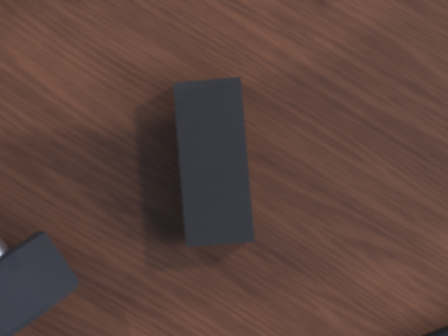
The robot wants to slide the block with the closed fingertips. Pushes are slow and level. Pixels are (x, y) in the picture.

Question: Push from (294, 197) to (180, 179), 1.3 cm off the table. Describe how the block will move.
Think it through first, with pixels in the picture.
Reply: In the picture, it goes mostly left.
The center of mass is at (213, 161).
The push's line passes below the center of mass.
Pushing left, below the center of mass, turns it clockwise.
Answer: It slides, and turns clockwise by about 50° (seen from above).
